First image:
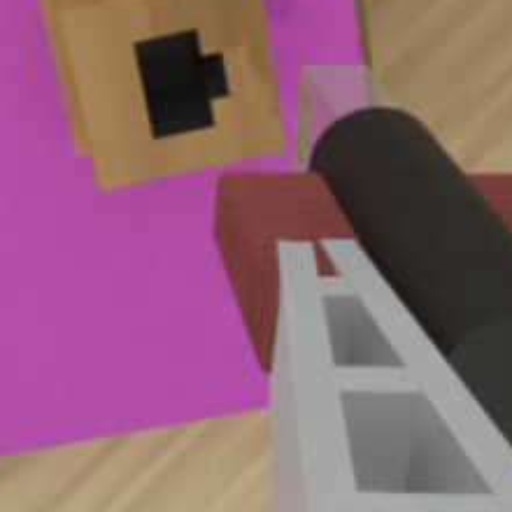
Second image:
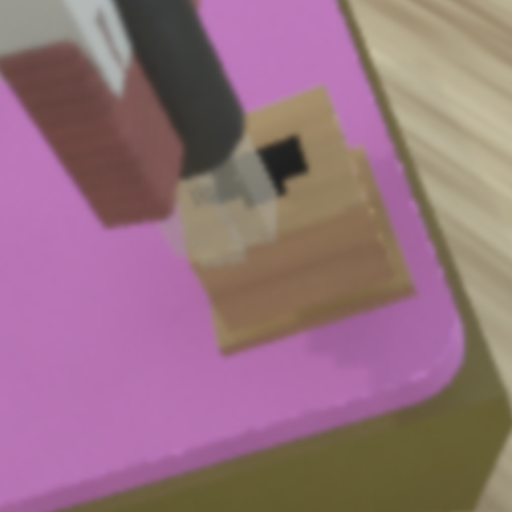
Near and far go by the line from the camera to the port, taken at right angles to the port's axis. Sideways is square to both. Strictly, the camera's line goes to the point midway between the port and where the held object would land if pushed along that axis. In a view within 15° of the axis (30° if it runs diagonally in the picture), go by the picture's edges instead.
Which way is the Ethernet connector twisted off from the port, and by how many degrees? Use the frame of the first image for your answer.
Clockwise, 14.0°
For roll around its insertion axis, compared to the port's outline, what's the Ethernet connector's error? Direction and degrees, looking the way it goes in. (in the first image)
Clockwise 14.0°
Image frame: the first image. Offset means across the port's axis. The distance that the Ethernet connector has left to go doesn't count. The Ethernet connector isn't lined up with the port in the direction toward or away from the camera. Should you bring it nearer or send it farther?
Nearer
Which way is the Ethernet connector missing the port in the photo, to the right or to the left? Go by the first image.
It's missing it to the right.
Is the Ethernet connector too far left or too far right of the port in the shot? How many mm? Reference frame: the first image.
Right, 13 mm
